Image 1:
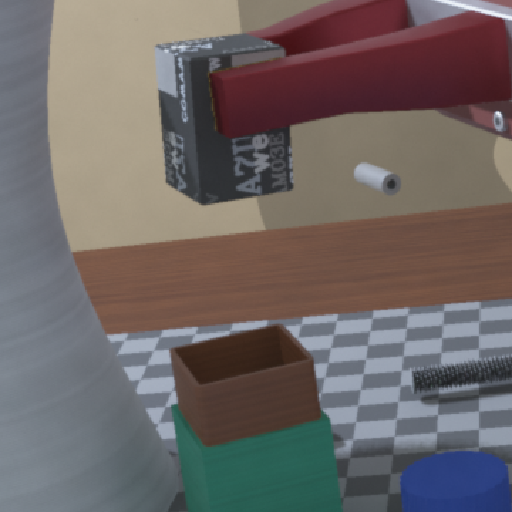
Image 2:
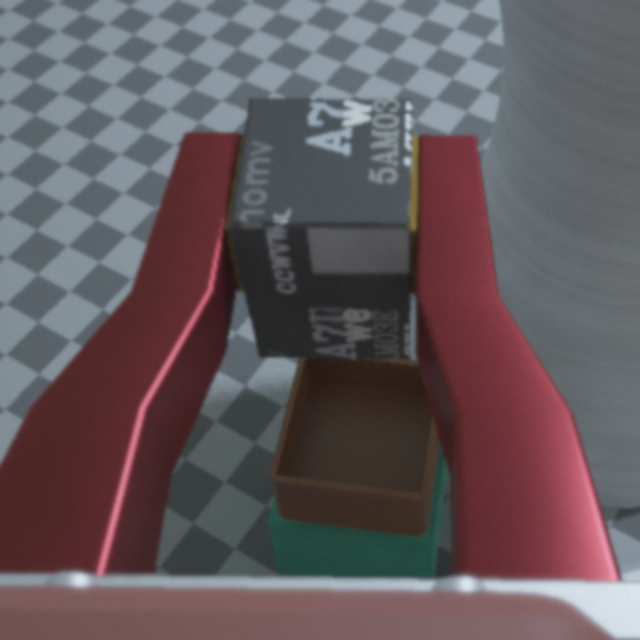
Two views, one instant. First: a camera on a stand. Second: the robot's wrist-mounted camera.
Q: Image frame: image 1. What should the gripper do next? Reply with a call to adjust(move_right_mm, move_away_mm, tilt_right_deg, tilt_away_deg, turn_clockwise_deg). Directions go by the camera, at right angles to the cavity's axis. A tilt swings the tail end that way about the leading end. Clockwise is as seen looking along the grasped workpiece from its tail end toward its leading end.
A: adjust(-3.3, 0.8, -4, -1, 7)

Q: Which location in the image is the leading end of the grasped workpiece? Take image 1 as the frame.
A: (229, 188)

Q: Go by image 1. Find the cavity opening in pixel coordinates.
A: (240, 354)

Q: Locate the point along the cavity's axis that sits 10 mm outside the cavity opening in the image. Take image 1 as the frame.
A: (234, 316)

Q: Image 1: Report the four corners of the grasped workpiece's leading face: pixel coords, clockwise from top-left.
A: (169, 185), (254, 171), (290, 190), (202, 205)

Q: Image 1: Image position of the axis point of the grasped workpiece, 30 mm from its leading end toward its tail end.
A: (220, 64)

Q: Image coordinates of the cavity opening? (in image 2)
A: (360, 419)

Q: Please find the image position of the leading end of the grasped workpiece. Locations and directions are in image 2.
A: (339, 297)

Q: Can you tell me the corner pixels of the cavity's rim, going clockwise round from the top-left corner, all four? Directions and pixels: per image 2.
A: (306, 352), (439, 368), (421, 493), (275, 474)

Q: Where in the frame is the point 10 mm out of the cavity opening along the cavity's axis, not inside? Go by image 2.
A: (358, 391)

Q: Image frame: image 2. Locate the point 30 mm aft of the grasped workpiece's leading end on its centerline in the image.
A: (326, 178)

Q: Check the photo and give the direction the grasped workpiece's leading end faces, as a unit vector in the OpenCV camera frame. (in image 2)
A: [0.00, 0.64, 0.77]

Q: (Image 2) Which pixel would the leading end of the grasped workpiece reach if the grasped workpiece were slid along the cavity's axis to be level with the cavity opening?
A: (350, 432)

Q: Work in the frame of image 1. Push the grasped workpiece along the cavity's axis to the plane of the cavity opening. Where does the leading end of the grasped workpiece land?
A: (253, 353)

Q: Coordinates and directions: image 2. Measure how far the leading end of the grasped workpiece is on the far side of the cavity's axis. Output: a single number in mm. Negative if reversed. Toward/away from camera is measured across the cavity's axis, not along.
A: -2.6

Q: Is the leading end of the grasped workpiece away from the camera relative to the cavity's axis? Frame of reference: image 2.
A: no

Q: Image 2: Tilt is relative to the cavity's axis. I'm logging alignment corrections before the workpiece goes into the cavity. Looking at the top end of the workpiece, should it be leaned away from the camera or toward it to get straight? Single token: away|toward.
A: away

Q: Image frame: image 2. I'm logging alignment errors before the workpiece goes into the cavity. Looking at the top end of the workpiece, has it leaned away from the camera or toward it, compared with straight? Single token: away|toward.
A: toward
